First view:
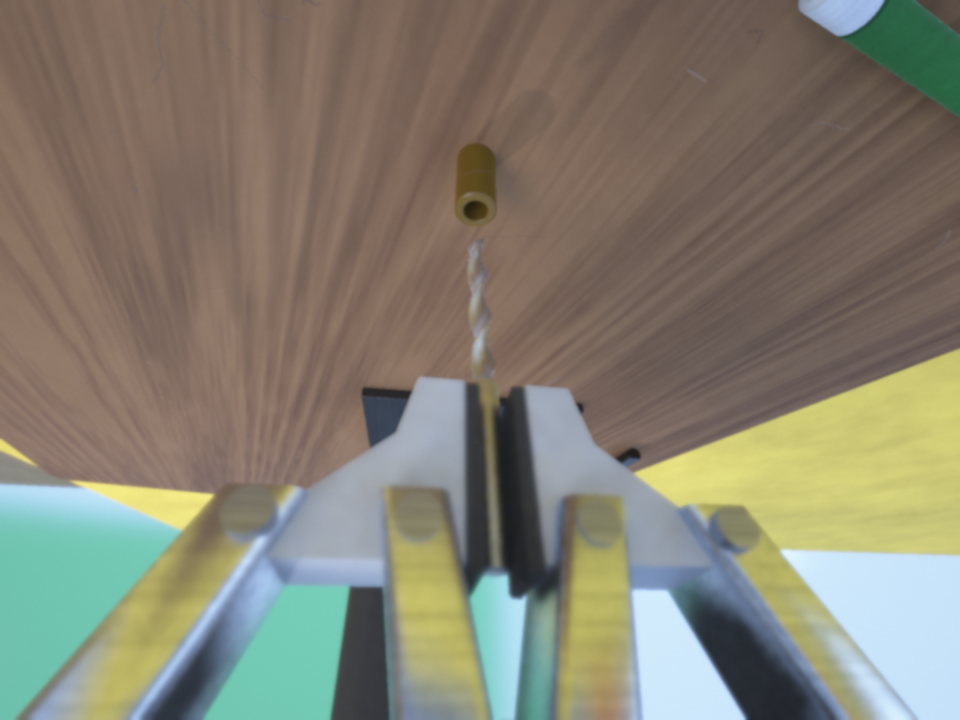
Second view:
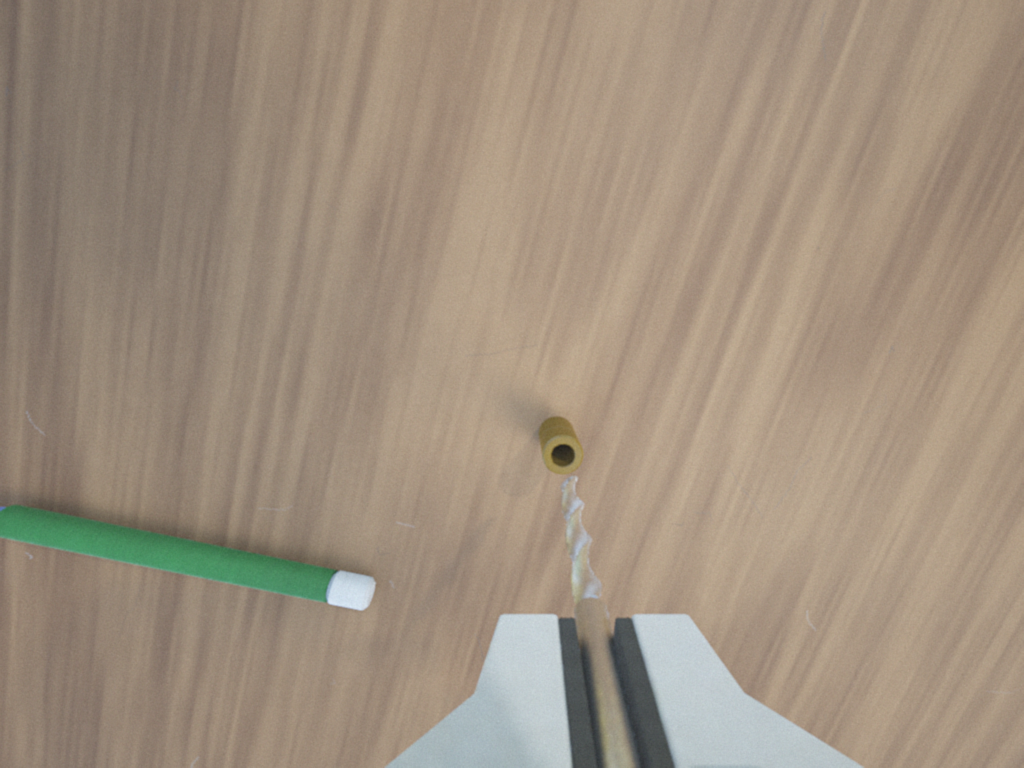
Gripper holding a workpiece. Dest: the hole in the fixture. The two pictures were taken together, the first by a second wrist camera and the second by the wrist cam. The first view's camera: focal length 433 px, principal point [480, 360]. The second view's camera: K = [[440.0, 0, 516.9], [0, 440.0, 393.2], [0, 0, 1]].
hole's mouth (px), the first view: [475, 211]
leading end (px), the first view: [476, 243]
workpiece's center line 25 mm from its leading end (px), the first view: [482, 348]
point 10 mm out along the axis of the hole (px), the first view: [475, 246]
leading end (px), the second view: [568, 482]
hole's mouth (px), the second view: [563, 455]
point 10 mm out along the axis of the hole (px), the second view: [568, 473]
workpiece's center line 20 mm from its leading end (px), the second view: [580, 549]
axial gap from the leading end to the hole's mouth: 10.9 mm
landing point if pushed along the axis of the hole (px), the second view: [563, 462]
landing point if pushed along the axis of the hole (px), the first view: [476, 205]

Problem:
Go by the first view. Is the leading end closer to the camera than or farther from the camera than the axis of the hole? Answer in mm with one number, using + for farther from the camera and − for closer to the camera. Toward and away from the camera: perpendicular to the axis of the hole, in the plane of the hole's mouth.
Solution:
-1.5

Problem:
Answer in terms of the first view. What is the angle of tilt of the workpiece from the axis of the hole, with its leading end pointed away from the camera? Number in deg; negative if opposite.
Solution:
5

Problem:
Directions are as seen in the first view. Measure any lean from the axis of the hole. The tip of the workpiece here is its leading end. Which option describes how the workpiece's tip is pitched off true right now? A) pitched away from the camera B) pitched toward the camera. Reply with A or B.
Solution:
A
